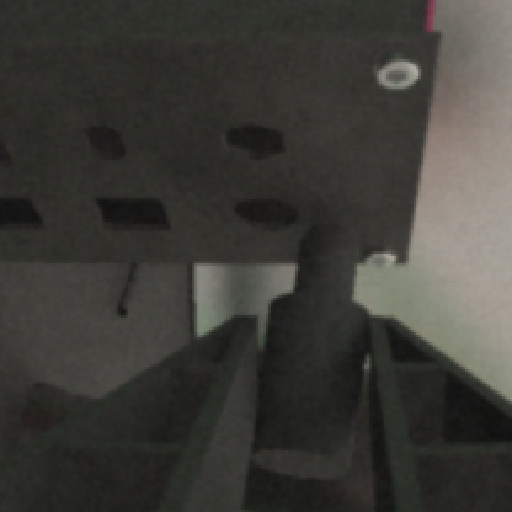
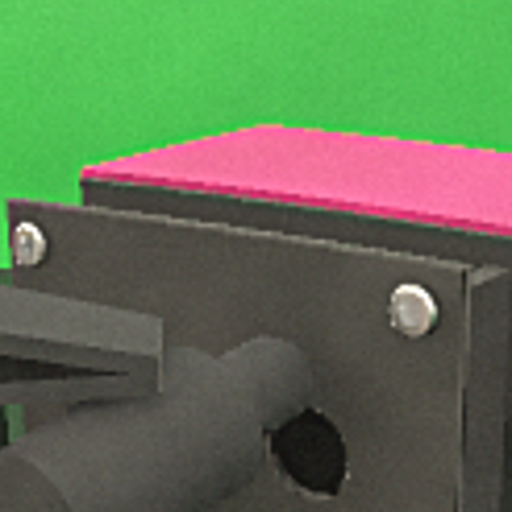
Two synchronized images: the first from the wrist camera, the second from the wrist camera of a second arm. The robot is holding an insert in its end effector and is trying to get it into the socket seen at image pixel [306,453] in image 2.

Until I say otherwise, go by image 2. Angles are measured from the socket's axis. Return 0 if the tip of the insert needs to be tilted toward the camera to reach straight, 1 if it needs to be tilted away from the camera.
1

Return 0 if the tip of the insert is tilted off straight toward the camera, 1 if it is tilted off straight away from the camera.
0

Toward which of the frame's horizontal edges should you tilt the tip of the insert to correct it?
Toward the bottom edge

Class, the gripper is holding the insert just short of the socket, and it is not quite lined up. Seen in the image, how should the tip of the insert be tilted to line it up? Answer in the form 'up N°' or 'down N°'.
down 4°

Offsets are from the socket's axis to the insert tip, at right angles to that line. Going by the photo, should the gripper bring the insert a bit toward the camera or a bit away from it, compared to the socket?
A bit away from the camera, 6.1 mm.

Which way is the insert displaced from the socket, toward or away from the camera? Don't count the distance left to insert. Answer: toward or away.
toward

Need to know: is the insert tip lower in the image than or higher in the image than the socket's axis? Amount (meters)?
Higher, 0.0096 m

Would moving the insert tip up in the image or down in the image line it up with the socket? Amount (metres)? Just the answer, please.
Down, 0.0096 m
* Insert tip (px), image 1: [331, 235]
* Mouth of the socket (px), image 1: [264, 215]
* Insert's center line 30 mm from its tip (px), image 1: [308, 404]
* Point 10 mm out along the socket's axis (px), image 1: [262, 268]
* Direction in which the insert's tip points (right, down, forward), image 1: [0.11, -0.85, 0.52]
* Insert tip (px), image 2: [285, 371]
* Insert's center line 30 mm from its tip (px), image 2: [99, 481]
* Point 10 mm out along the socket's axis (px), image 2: [254, 480]
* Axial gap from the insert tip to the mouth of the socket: 0.0039 m
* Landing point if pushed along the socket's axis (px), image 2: [305, 362]
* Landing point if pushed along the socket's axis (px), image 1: [331, 215]

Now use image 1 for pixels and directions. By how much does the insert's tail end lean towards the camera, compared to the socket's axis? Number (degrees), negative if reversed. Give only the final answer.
2
